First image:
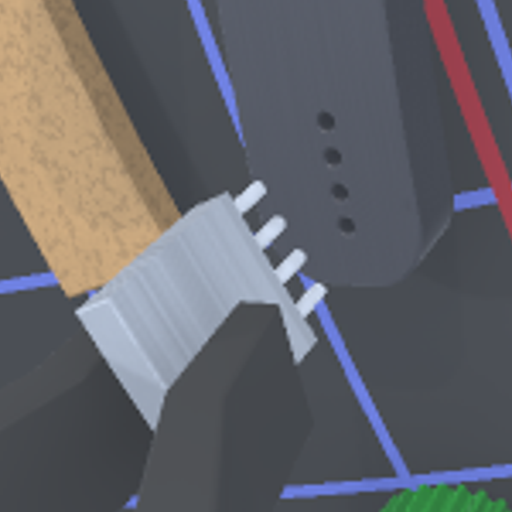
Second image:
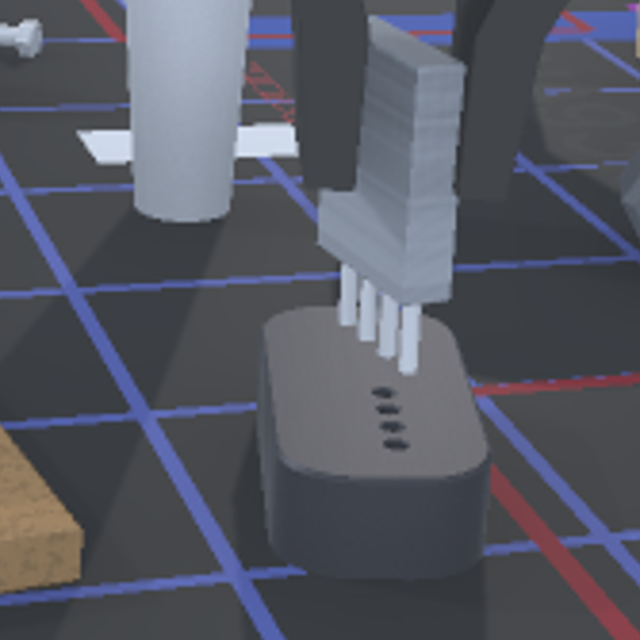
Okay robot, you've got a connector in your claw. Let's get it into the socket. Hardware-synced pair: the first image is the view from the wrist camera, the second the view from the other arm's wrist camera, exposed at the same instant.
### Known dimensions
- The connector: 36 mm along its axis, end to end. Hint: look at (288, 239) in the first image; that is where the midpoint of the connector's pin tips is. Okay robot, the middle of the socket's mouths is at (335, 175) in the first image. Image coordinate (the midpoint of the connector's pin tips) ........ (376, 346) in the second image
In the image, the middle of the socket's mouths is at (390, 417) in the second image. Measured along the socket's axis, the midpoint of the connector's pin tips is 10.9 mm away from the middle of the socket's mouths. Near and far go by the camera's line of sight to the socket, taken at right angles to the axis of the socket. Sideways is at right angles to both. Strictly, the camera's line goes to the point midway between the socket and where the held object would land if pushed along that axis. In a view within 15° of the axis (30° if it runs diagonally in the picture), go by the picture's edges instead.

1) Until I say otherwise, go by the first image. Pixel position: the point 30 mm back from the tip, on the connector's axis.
(173, 360)
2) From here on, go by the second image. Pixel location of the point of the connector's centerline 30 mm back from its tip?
(392, 96)
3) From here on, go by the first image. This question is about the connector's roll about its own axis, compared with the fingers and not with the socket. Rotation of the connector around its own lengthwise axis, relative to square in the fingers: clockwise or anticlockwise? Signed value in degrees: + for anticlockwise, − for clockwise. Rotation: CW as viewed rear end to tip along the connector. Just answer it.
+22
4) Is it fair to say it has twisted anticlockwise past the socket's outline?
Yes
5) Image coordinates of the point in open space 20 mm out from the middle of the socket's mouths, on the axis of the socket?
(267, 243)
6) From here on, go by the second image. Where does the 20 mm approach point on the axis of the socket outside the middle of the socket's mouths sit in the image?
(401, 261)
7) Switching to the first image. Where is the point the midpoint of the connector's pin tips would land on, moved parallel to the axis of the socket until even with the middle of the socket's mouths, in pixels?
(324, 203)
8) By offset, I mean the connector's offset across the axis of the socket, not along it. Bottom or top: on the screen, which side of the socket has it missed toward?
bottom
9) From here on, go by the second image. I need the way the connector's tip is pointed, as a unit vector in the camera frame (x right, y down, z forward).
[-0.07, 0.92, 0.39]
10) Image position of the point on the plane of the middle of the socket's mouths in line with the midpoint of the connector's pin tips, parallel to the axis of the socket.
(371, 432)
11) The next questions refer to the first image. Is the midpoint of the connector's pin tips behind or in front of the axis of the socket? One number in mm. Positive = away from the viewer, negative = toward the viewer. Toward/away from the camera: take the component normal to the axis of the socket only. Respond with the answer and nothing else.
+4.8
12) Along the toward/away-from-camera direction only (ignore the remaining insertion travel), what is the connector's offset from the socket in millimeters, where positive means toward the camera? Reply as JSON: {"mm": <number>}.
{"mm": -4.8}
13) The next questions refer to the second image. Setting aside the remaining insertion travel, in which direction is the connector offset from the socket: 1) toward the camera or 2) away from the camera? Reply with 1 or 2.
1
